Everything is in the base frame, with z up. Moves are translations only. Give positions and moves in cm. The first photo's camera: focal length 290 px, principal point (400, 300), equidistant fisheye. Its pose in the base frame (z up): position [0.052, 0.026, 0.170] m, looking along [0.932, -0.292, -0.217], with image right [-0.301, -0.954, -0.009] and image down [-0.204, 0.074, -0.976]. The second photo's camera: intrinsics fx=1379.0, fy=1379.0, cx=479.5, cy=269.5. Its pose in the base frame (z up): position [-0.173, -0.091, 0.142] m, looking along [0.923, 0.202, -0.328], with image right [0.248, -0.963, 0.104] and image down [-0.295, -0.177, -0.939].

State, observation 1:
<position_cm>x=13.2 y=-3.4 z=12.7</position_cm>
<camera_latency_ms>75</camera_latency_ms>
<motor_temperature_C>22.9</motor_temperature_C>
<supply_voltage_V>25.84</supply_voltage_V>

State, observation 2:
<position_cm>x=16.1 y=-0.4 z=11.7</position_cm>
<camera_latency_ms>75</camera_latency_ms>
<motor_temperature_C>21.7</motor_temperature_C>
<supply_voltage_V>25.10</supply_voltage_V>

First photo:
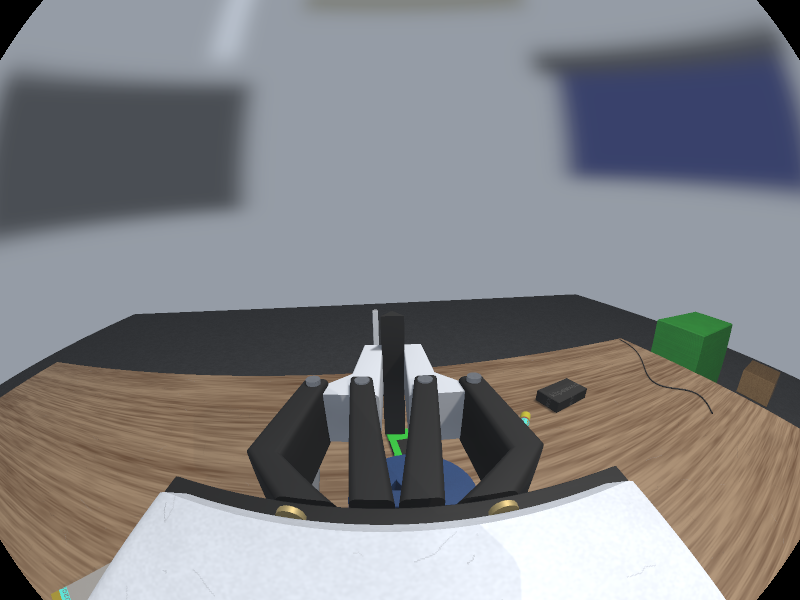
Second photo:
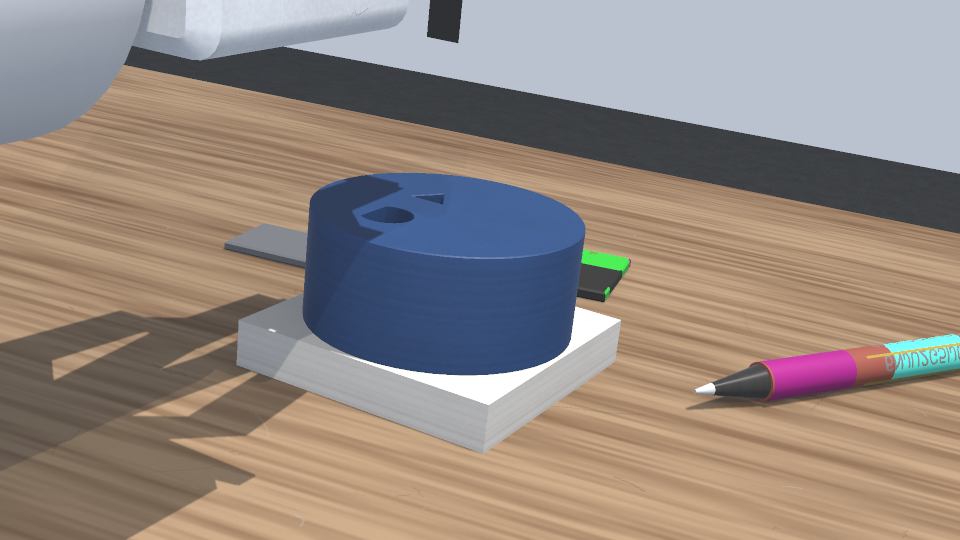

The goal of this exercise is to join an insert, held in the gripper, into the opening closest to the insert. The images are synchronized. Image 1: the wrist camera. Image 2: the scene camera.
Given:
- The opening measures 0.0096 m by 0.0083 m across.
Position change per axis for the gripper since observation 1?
x=2.9 y=3.0 z=-1.0
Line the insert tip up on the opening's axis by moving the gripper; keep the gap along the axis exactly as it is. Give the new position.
x=16.1 y=-0.4 z=11.7
